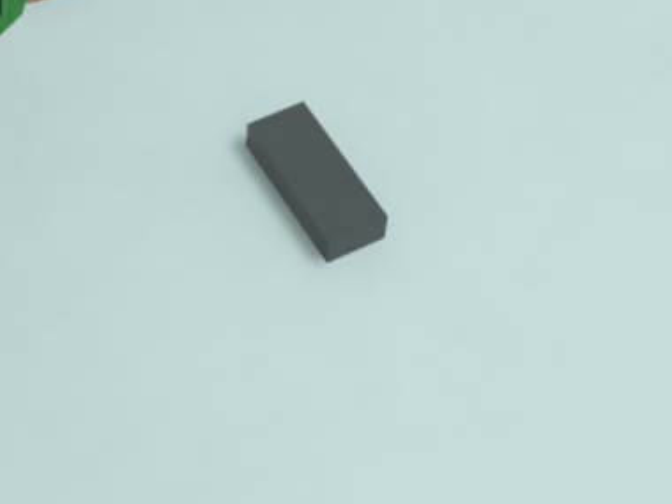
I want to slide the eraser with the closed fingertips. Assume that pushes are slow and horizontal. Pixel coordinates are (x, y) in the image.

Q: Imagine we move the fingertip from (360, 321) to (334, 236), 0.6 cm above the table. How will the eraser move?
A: It slides along with almost no turn.
